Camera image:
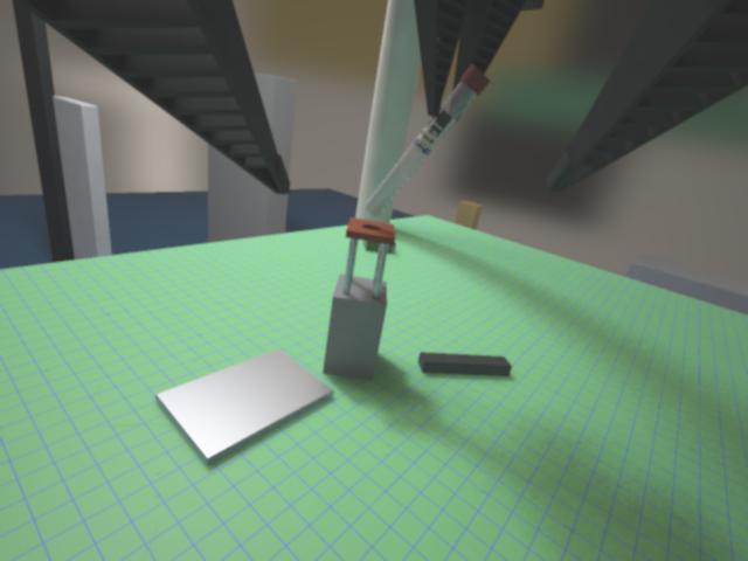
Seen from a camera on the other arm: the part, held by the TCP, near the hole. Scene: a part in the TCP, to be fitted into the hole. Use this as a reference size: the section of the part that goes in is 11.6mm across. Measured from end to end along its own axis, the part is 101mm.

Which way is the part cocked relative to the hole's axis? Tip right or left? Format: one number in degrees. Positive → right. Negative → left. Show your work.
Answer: Tip at (371, 211)
50 mm back along its center line: (420, 149)
If it were straight, that would be at (383, 131)
The difference has a component of 38.7 px right
At about 1.65 px/mm, that's 38.7 / 1.65 = 23.5 mm
Its top leans asin(23.5 / 50) = 28° that way, so its tip points left
Final answer: -28
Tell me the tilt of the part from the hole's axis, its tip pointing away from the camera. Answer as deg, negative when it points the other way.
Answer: 9
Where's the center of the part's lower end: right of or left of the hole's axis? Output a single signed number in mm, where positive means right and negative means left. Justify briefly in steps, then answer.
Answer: Tip at (371, 211), hole at (371, 227)
Gap along the axis ≈ 10.0 mm
Pushed straight in, it lands at (368, 225)
Its miss has a component of 3.1 px left
Scale that way ≈ 1.5 px/mm
Offset = 3.1 / 1.5 = 2.1 mm
Final answer: -2.1
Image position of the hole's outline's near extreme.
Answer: (371, 229)
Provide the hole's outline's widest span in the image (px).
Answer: 20
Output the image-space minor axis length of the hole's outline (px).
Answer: 5
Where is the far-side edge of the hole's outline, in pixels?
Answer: (371, 224)
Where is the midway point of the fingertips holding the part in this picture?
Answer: (442, 118)
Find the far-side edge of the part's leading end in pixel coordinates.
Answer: (371, 208)
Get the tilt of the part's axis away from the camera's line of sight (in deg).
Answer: 71
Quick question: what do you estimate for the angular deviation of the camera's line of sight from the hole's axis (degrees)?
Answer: 76
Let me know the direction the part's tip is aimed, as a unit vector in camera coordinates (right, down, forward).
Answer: [-0.60, 0.67, 0.44]
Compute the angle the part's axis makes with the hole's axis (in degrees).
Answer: 29
